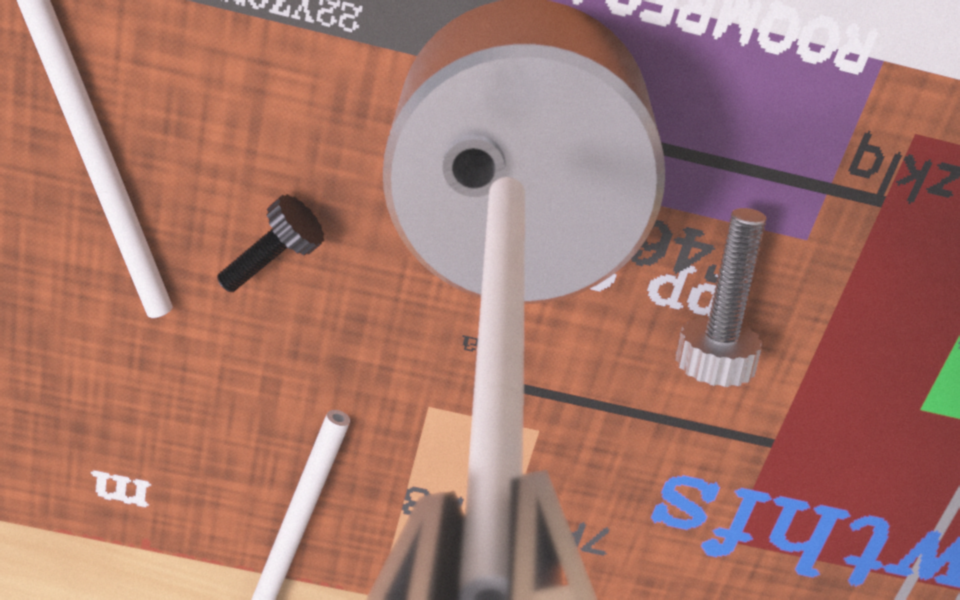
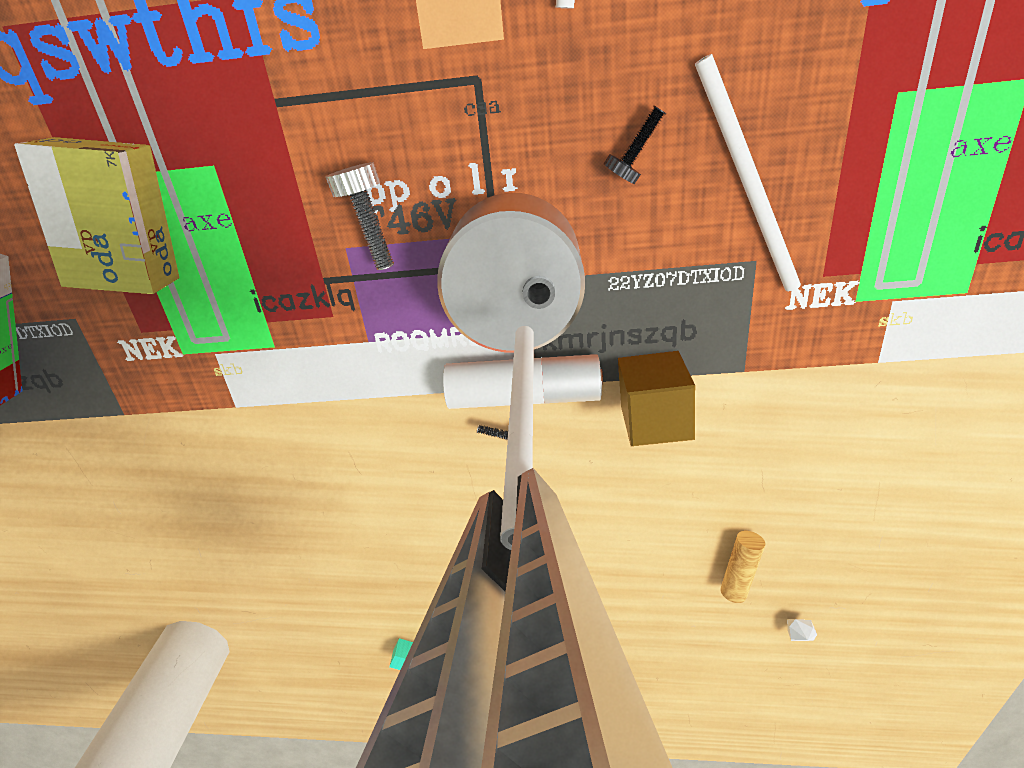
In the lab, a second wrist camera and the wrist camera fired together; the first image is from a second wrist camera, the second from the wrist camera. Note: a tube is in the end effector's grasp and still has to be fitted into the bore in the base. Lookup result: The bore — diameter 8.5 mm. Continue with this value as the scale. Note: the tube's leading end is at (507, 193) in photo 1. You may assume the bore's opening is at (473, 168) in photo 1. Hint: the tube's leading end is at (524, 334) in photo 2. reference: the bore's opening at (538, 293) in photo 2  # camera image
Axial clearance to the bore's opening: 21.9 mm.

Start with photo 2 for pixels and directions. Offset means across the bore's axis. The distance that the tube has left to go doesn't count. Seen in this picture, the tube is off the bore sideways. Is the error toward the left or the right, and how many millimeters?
Toward the left, 4.9 mm
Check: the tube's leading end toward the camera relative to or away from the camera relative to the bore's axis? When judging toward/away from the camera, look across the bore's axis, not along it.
Away
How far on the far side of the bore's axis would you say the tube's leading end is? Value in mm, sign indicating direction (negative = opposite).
+6.7
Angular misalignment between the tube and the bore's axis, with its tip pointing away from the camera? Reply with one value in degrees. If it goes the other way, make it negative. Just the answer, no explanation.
0
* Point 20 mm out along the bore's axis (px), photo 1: (468, 212)
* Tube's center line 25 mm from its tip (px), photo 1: (504, 259)
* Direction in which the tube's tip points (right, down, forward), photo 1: [0.04, -0.50, 0.87]
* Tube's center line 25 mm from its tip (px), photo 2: (523, 367)
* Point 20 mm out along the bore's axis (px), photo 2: (539, 314)
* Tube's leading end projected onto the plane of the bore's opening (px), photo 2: (525, 310)
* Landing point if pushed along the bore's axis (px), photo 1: (509, 146)
